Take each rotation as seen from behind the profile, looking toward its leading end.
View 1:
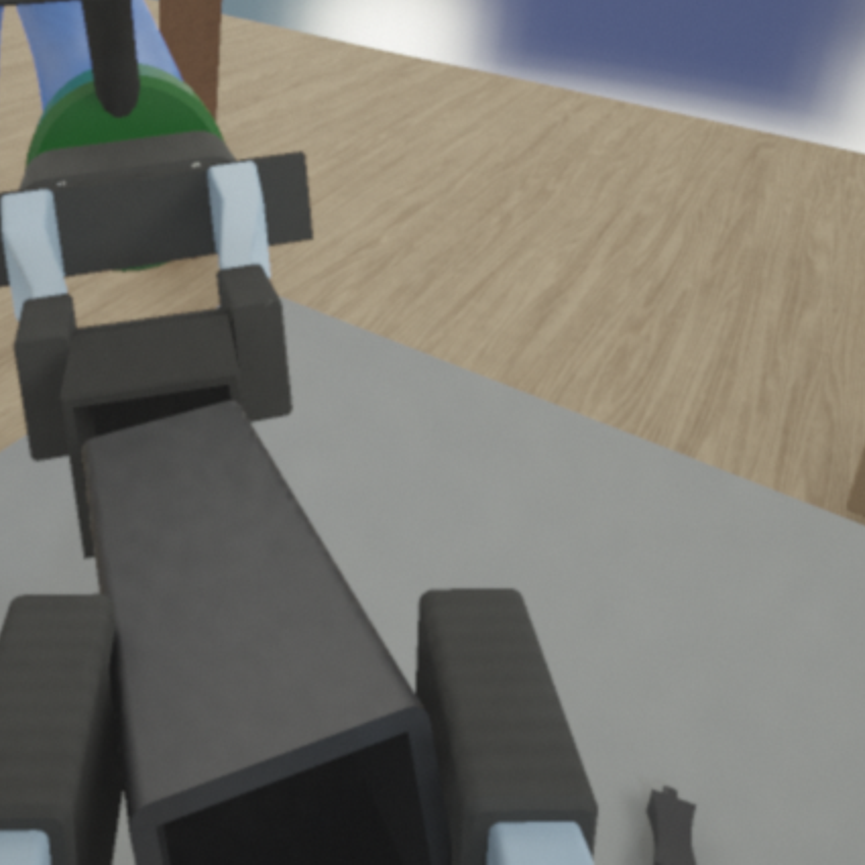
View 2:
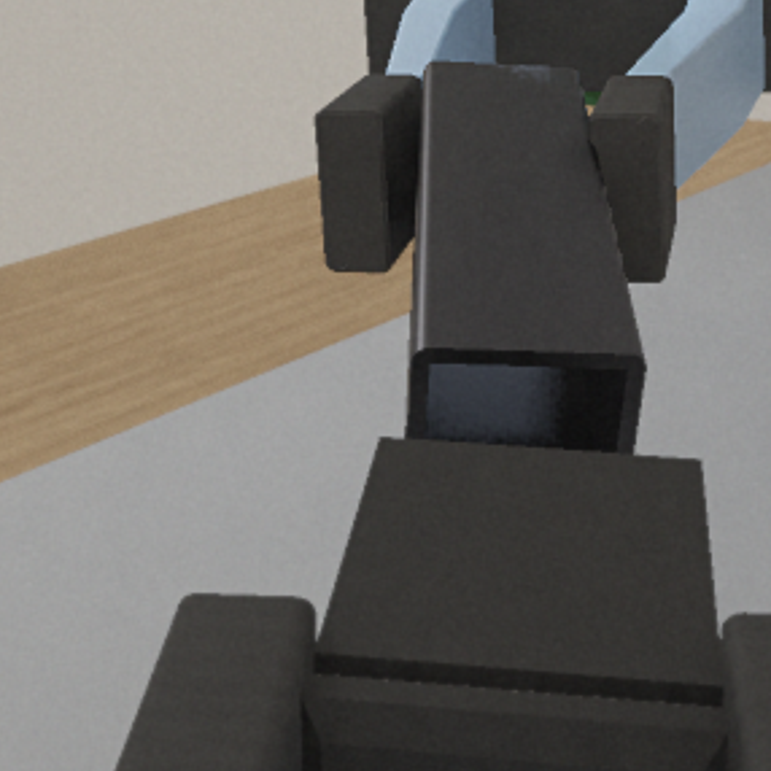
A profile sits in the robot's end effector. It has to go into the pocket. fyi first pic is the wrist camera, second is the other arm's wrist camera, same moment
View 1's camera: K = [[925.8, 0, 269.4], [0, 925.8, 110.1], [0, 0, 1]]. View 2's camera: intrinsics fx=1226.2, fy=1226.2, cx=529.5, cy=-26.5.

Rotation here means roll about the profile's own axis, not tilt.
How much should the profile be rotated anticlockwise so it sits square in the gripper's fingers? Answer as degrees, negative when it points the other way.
-9.8
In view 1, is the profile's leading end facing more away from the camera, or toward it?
Away
